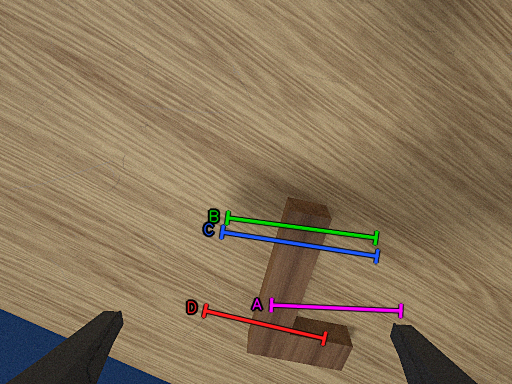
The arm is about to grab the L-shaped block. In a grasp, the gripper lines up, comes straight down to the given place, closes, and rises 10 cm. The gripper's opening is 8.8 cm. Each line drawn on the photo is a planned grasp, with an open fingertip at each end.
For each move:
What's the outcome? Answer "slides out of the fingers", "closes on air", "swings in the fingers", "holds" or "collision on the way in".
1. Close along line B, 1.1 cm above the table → holds
